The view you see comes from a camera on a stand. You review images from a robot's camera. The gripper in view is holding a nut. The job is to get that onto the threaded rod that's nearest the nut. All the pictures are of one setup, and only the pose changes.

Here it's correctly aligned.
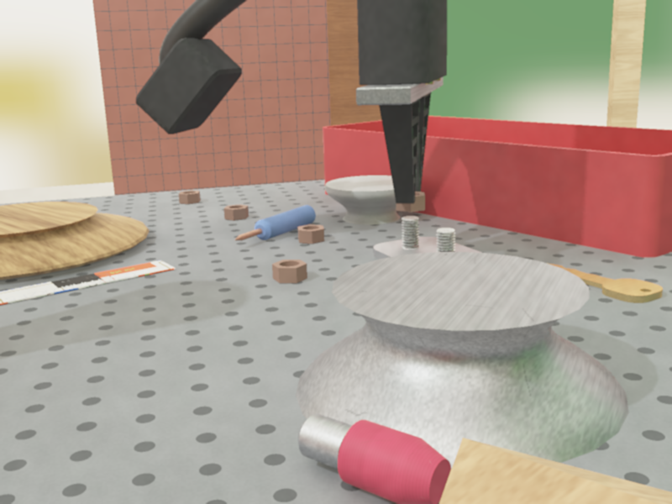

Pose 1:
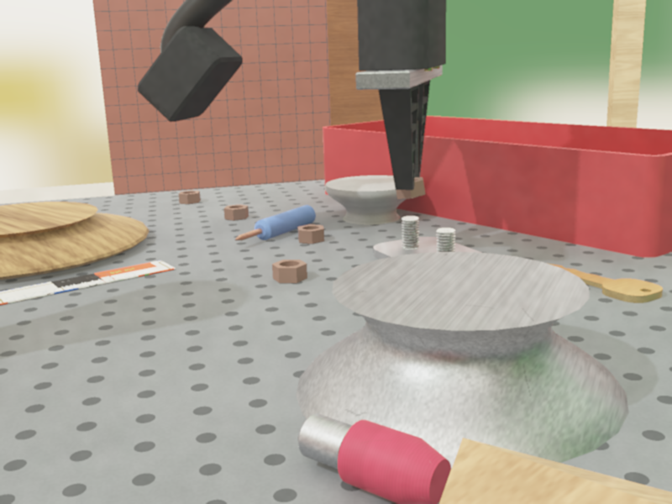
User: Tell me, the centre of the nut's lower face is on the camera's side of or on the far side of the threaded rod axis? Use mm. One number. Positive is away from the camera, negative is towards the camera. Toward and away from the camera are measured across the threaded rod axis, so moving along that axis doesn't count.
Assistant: 4.5

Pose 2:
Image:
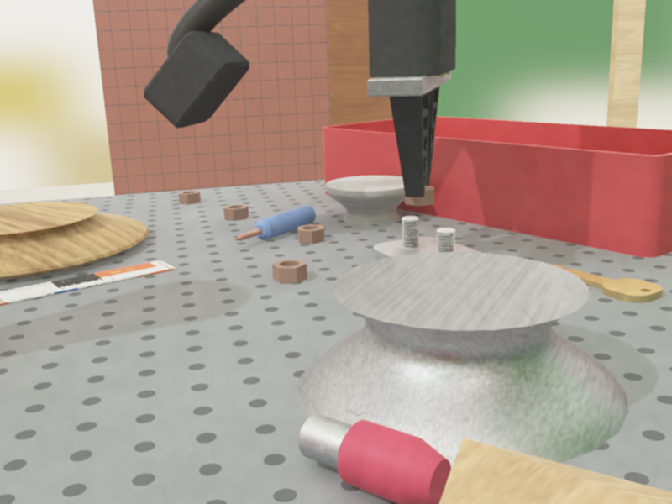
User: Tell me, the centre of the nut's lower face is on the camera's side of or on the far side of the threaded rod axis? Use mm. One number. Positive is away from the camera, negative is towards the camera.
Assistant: -0.5

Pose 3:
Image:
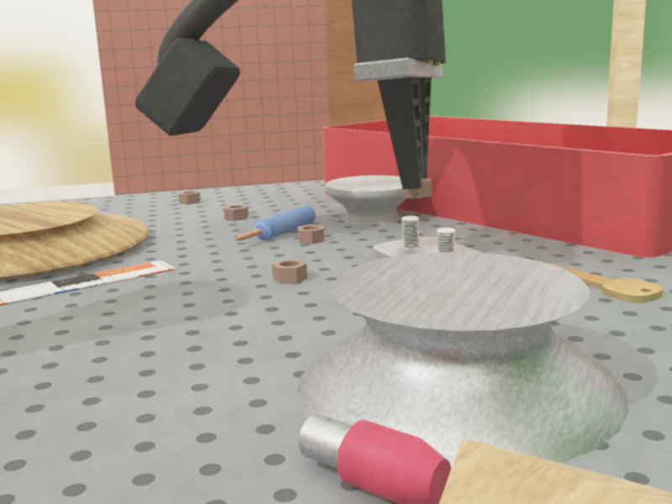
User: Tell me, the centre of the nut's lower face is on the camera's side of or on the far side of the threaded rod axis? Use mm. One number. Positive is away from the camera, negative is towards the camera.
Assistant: -3.9

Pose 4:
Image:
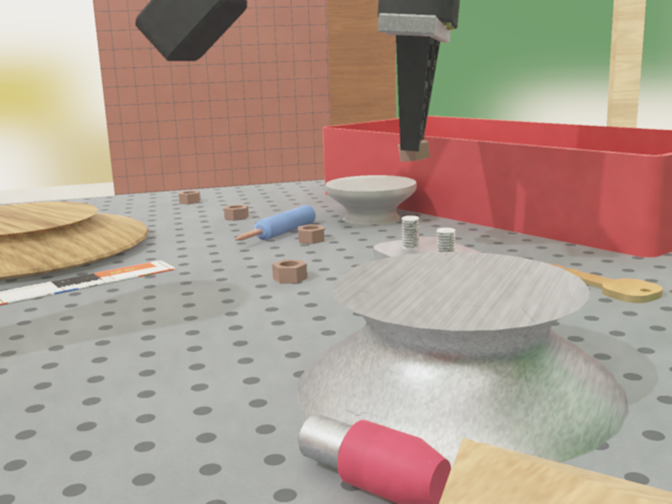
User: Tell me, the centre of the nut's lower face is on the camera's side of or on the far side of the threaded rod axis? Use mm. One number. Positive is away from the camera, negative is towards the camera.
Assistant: -3.0
